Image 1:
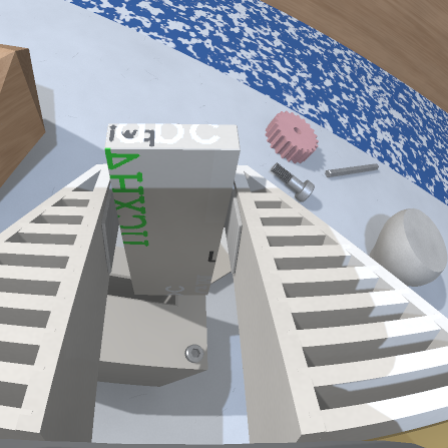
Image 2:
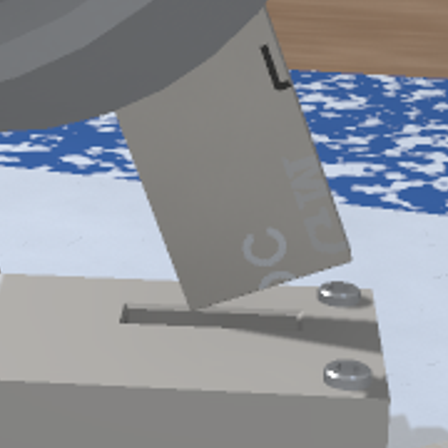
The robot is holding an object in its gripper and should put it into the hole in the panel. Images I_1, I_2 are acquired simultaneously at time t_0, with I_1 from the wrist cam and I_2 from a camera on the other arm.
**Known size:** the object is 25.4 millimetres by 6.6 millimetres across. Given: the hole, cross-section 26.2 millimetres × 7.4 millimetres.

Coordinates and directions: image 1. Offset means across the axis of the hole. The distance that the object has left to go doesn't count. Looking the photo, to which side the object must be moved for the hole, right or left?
Left
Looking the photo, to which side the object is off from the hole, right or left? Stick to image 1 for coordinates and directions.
Right
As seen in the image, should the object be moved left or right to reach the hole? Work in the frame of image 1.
Left
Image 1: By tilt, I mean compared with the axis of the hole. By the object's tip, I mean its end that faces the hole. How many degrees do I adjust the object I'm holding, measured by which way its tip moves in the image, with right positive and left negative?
-21°
